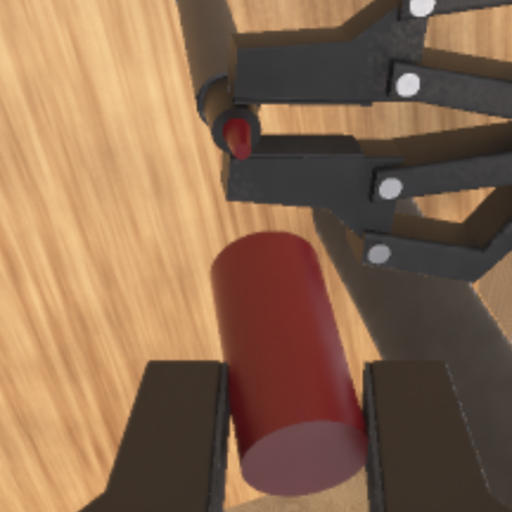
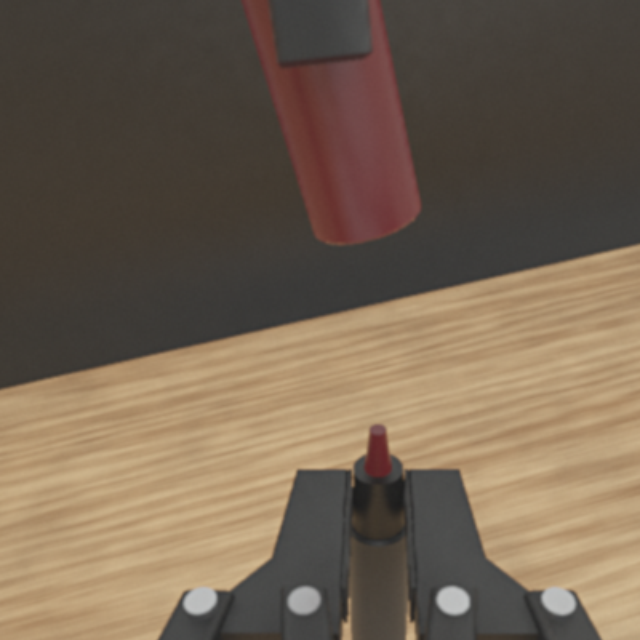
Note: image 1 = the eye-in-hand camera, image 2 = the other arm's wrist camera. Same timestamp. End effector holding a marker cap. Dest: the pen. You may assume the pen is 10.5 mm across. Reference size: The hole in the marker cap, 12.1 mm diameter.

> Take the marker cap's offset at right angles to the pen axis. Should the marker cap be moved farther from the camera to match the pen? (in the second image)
No

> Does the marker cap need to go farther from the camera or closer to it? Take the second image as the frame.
Closer to the camera, by 1.0 mm.

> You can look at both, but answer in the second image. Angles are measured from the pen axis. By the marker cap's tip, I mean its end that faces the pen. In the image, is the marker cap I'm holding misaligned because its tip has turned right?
Yes

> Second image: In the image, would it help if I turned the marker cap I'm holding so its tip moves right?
No

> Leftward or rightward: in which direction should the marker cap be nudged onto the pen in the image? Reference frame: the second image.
Rightward

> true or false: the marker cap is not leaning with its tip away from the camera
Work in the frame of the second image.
false

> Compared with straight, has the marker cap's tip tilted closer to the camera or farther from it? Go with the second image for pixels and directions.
Farther from the camera.
